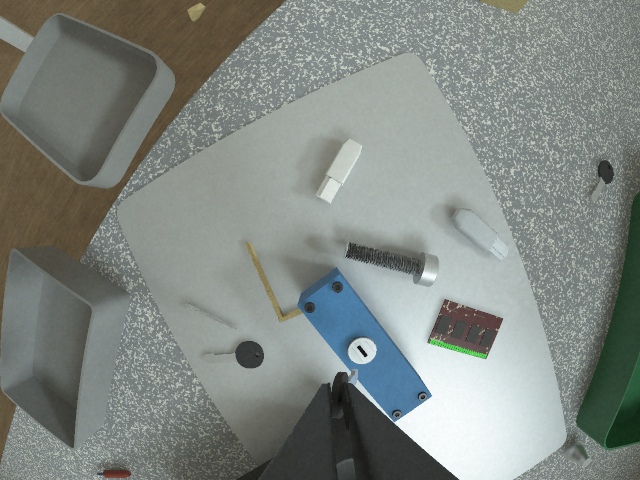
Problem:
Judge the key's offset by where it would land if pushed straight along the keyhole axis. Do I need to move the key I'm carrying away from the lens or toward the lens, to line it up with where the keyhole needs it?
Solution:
I need to move it toward the lens.

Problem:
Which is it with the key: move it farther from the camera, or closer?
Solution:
Move it closer to the camera, 4 mm.

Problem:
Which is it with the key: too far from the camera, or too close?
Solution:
Too far from the camera, 4 mm.

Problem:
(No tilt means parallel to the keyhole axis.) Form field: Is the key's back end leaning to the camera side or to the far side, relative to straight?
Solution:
The back end leans 14° to the camera side.

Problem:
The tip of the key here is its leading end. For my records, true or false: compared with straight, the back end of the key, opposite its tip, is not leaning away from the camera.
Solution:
True

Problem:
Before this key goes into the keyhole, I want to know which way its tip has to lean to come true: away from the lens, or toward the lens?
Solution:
Toward the lens

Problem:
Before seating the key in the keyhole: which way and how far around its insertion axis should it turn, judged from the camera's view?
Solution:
counterclockwise 37°

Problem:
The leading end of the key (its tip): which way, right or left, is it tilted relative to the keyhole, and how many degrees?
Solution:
Right, 14°

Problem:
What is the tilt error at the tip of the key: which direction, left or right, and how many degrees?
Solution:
Right, 14°

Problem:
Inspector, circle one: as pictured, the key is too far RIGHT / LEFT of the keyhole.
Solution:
Left
